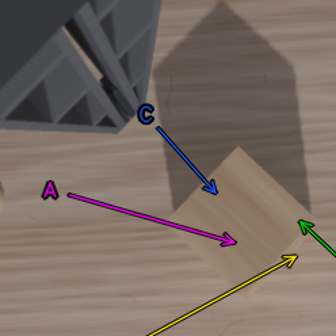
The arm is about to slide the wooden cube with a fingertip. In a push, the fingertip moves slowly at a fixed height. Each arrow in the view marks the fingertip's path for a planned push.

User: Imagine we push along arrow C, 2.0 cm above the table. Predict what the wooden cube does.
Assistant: It slides along with almost no turn.
